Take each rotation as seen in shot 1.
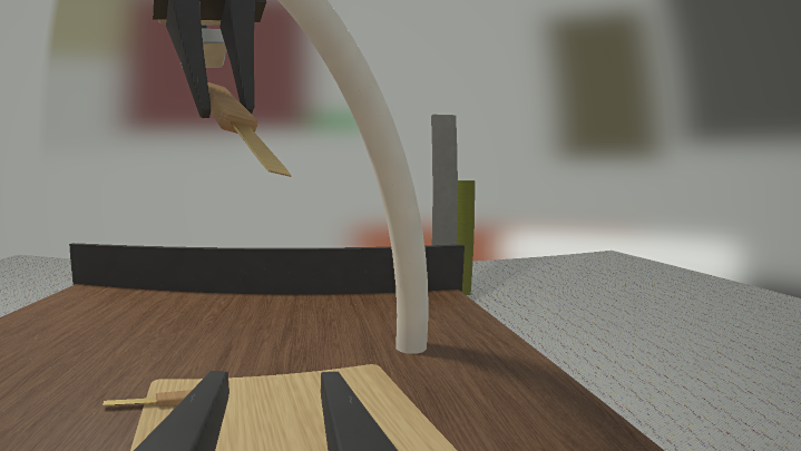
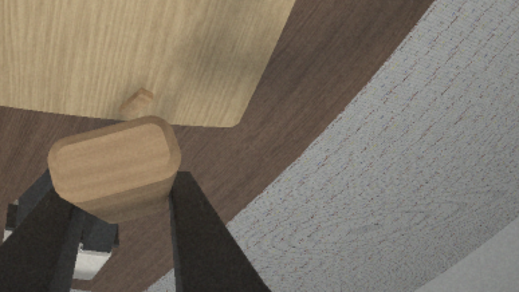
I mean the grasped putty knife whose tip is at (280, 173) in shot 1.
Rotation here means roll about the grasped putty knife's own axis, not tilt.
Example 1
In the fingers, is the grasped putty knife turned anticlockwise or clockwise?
clockwise

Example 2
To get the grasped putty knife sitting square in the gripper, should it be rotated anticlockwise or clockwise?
anticlockwise

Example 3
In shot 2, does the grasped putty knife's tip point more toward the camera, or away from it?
away
